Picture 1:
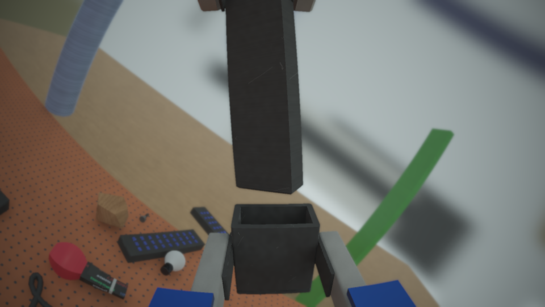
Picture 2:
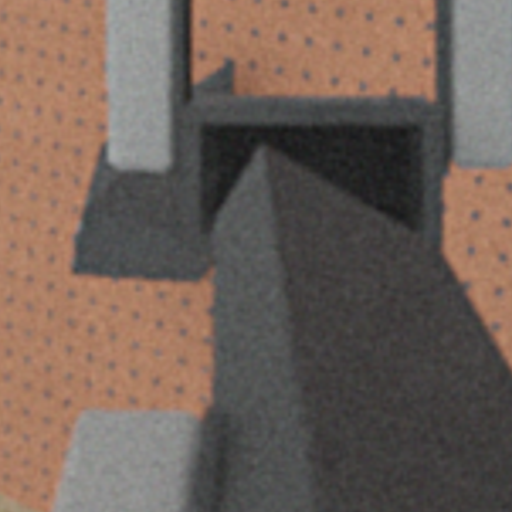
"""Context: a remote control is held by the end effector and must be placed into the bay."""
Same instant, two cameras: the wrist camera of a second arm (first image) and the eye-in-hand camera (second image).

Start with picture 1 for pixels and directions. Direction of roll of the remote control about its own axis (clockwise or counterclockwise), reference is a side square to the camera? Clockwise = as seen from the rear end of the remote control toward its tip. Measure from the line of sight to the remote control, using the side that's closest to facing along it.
clockwise

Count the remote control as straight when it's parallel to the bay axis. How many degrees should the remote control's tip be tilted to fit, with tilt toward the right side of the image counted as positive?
-4°

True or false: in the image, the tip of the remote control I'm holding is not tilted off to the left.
True

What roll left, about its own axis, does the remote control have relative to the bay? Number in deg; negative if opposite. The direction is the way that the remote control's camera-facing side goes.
32

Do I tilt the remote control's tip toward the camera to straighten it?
No.

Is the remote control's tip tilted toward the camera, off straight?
Yes.

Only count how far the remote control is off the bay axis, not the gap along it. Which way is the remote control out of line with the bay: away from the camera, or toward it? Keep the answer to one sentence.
It is out of line away from the camera.

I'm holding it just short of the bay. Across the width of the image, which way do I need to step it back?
To the right.

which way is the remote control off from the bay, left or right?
left
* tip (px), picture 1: (269, 187)
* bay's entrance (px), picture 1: (274, 214)
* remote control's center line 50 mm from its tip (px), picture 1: (263, 85)
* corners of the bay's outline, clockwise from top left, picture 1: (240, 206), (306, 206), (313, 223), (237, 224)
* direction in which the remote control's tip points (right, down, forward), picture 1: [0.06, 0.98, 0.17]
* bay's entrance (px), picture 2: (311, 179)
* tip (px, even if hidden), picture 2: (328, 233)
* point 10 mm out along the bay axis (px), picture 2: (311, 185)
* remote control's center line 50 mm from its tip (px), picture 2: (359, 337)
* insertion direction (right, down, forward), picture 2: [-0.05, 0.06, 1.00]
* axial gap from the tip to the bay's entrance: 11 mm
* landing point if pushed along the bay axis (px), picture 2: (328, 224)
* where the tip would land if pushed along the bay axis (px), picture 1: (268, 208)
